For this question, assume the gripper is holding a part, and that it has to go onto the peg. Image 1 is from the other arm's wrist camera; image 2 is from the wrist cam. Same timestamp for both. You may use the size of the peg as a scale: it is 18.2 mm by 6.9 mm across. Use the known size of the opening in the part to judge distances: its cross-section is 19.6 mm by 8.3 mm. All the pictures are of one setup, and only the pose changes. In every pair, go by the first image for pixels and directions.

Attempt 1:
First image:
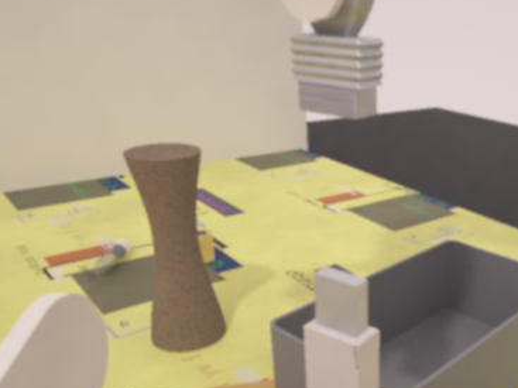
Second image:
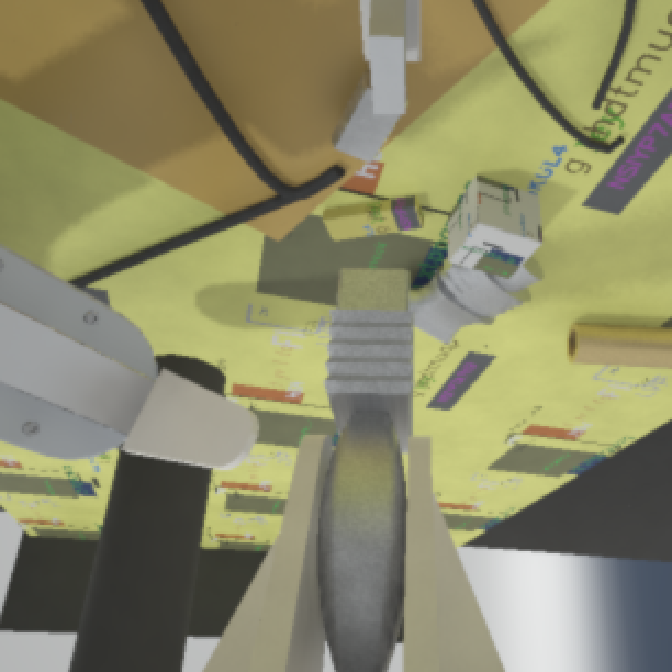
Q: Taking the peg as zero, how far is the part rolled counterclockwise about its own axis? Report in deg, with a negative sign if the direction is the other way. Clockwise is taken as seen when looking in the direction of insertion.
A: 0
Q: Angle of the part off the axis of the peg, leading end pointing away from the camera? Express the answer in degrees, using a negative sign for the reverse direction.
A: 0
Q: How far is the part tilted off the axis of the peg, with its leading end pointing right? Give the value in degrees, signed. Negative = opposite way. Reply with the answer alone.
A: 0
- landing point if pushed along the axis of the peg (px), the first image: (340, 276)

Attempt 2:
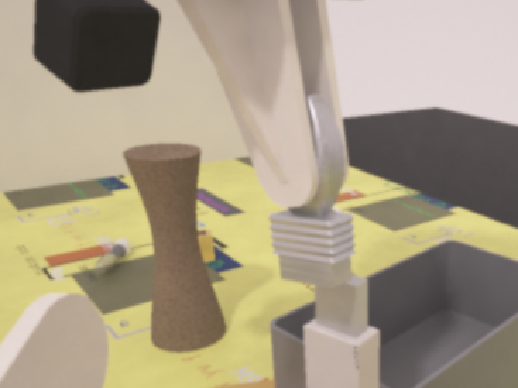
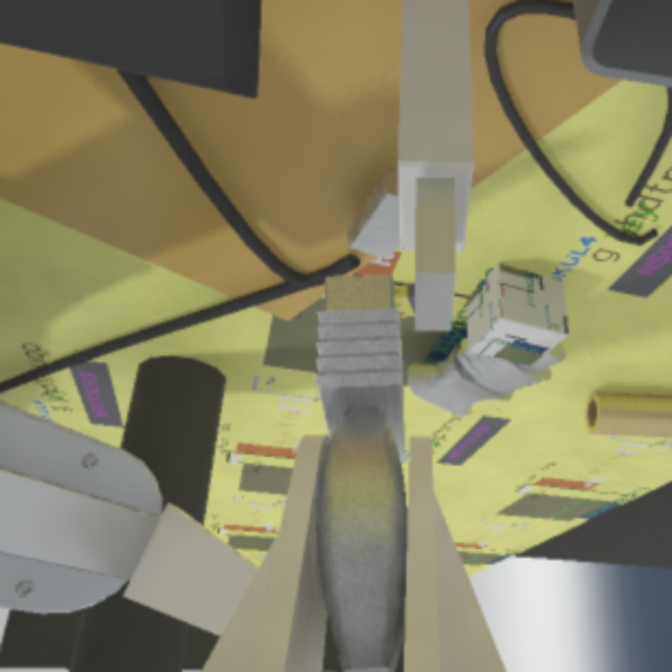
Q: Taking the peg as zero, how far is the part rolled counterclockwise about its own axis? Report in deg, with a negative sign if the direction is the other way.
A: 0
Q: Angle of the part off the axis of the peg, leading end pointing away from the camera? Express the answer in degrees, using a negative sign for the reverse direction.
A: -7
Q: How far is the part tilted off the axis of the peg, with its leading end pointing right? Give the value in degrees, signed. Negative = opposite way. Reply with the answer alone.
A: +3
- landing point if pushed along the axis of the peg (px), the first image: (316, 288)

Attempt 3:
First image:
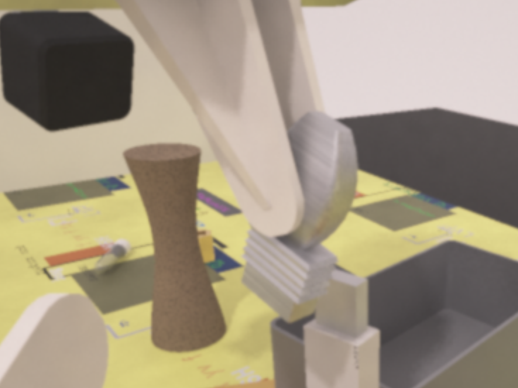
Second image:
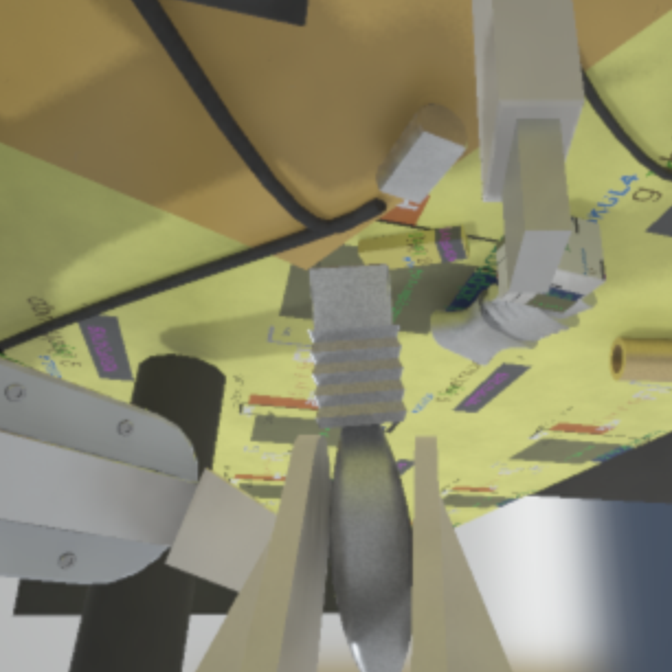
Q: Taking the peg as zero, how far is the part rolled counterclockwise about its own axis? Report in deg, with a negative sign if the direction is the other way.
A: -5
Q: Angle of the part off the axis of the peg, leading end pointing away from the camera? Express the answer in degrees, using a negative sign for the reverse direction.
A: +9
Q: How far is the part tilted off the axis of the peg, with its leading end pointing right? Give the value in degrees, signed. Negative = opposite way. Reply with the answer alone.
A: -17
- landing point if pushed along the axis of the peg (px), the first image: (278, 308)

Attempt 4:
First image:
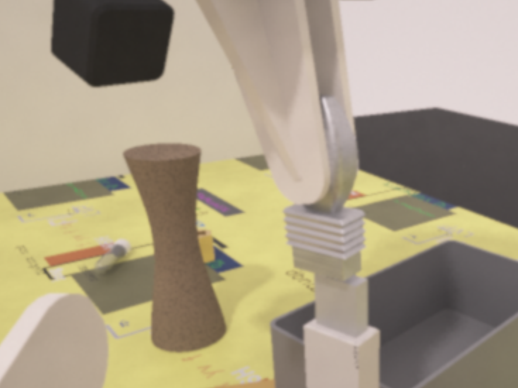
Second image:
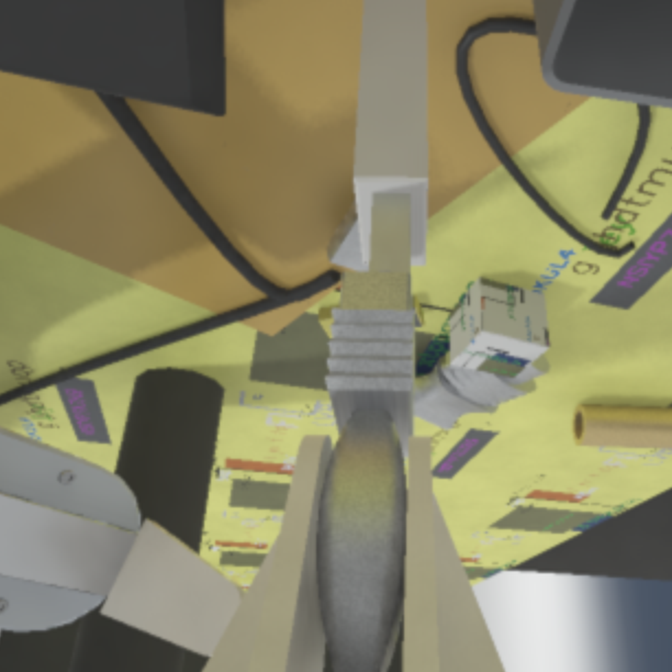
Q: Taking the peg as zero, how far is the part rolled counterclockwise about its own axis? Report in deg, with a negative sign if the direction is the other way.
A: 0
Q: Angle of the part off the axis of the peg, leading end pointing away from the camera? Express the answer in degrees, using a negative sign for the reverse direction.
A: -1
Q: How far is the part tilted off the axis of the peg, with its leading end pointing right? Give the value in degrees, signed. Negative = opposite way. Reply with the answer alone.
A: +2
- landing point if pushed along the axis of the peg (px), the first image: (327, 274)

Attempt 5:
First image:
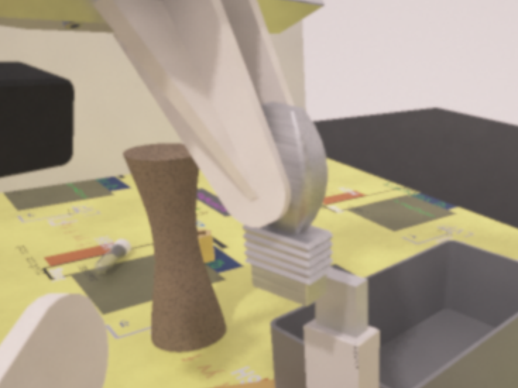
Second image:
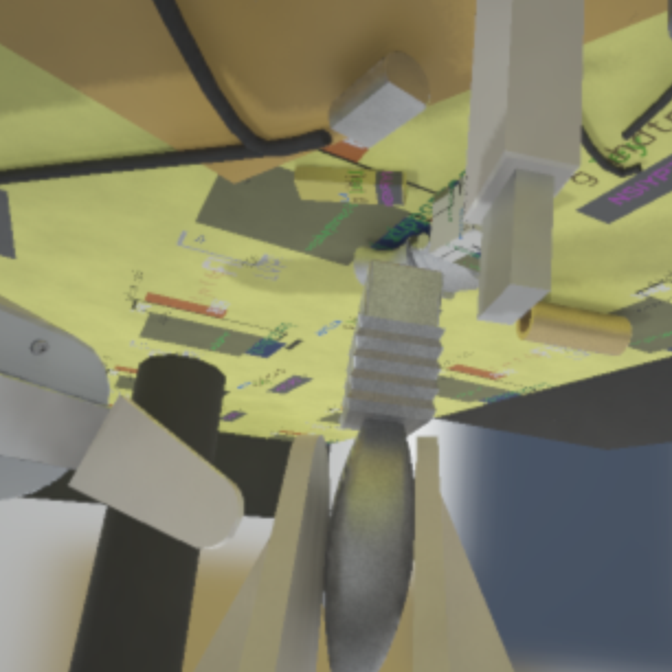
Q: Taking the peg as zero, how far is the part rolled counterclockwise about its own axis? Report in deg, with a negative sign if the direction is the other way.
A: +3
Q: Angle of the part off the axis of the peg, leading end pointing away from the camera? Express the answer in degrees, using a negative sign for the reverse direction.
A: +3
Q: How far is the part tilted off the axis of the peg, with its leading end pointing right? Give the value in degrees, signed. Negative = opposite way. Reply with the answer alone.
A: -1
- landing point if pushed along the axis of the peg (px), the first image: (290, 295)

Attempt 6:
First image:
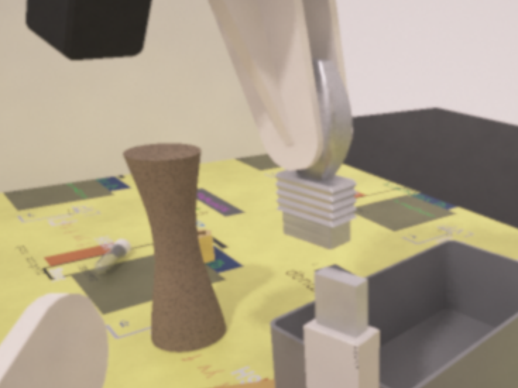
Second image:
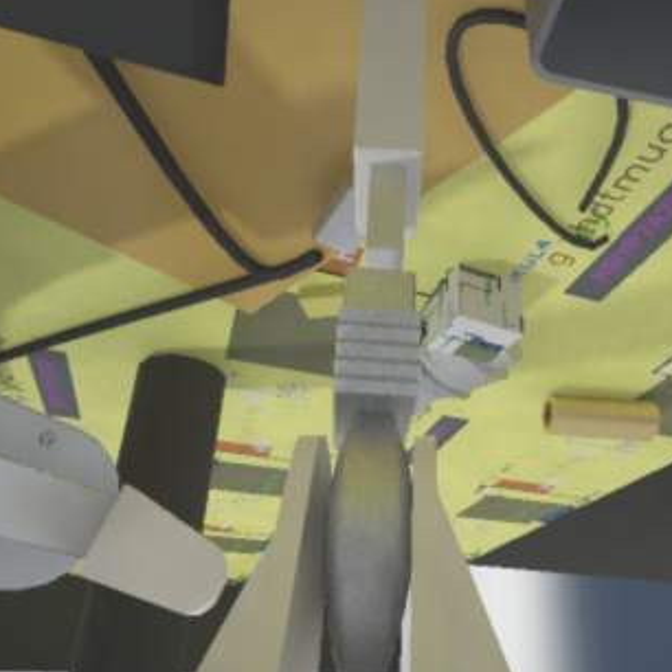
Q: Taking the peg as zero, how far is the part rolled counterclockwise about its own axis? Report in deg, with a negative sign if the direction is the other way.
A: -3
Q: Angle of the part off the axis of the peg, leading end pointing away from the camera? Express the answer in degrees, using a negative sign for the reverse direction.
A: +1
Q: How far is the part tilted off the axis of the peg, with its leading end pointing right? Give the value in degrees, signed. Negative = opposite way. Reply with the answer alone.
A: -1
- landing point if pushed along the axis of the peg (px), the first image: (318, 270)
